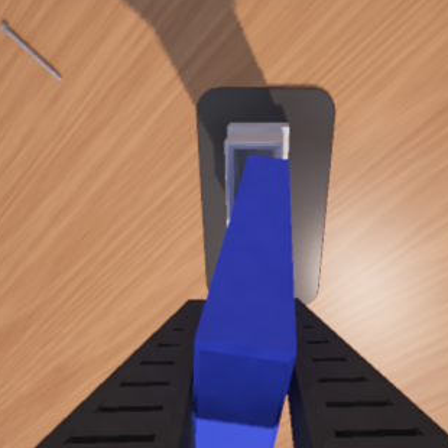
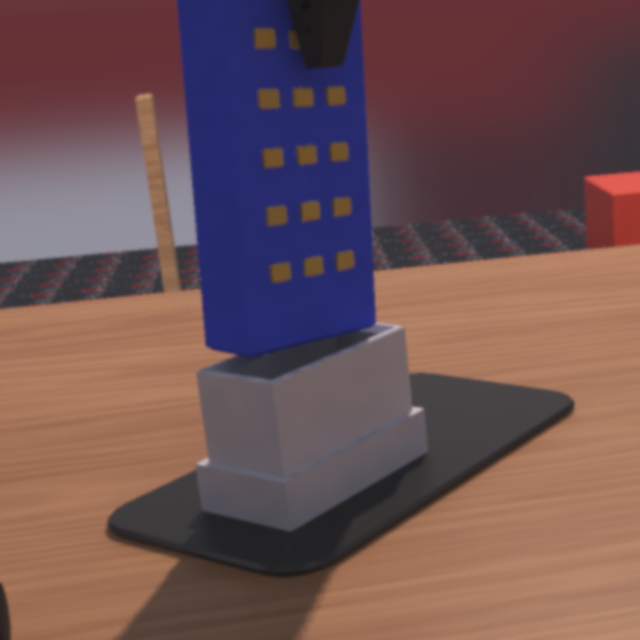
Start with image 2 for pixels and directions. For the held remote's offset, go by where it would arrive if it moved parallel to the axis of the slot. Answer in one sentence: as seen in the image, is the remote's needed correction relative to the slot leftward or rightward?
Its needed correction is rightward.
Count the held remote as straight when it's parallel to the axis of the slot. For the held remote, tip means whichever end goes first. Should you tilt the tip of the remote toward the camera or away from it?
away
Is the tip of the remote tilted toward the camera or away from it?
toward
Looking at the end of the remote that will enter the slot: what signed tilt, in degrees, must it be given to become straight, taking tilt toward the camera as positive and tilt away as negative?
-3.0°
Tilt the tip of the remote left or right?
Right
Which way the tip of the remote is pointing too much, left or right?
It points too much to the left.
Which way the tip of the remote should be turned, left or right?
It should be turned to the right.
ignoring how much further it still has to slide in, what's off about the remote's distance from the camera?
it's too far
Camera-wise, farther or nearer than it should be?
Farther
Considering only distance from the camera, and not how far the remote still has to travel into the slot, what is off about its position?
It is too far from the camera
